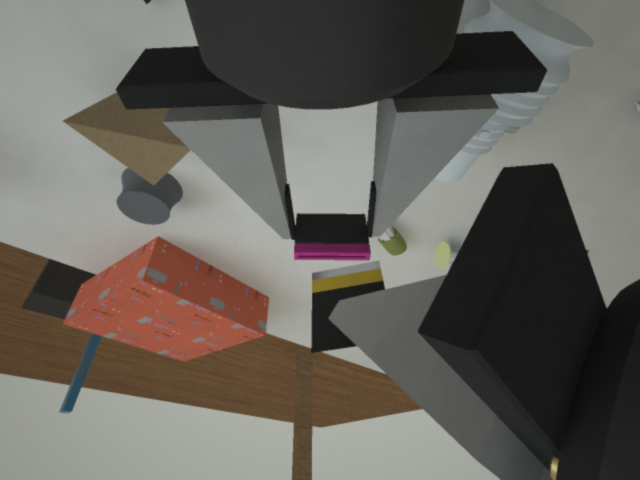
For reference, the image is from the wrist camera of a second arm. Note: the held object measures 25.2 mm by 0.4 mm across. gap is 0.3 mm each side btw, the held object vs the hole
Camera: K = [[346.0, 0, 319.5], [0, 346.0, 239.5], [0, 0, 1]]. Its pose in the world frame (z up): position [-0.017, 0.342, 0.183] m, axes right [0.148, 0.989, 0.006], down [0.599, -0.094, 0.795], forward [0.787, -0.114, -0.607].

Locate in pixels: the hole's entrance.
(332, 257)
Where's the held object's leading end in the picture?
(345, 267)
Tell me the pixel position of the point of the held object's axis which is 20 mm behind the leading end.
(349, 309)
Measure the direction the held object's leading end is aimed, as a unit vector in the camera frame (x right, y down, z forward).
[-0.01, -0.63, 0.78]
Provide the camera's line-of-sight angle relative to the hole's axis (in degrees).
47
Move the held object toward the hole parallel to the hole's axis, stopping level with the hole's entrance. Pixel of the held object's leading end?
(344, 257)
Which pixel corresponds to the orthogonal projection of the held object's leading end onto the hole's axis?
(332, 266)
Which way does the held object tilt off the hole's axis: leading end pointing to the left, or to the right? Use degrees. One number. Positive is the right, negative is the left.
-1
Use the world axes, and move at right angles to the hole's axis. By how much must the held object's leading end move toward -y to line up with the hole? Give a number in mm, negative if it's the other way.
4.6
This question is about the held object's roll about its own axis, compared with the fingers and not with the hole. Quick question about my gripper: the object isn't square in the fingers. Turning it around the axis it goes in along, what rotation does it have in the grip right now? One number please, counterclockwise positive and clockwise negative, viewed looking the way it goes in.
-23°
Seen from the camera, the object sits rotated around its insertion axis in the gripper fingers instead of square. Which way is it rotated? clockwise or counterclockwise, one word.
clockwise
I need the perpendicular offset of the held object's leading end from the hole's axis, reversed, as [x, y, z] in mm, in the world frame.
[-0.9, -4.6, 0.0]
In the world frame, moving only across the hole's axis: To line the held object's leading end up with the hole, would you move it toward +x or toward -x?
-x
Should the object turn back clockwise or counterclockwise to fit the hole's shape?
clockwise
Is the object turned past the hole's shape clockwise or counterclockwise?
counterclockwise
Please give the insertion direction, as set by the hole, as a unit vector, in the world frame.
[0.14, -0.02, -0.99]
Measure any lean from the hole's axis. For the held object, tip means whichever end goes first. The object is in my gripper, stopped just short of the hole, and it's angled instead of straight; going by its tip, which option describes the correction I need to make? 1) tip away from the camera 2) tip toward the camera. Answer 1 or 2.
2
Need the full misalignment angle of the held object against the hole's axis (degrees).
6
